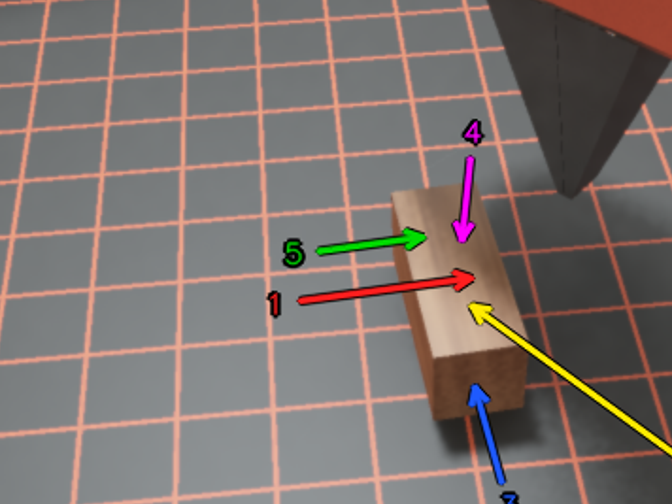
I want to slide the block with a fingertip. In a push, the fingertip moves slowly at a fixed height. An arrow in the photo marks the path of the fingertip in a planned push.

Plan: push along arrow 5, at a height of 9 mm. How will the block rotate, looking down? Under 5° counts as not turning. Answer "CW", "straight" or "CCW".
CW

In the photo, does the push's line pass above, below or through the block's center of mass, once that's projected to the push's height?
Above it

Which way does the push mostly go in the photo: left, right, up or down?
right

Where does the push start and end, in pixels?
From (319, 251) to (422, 237)
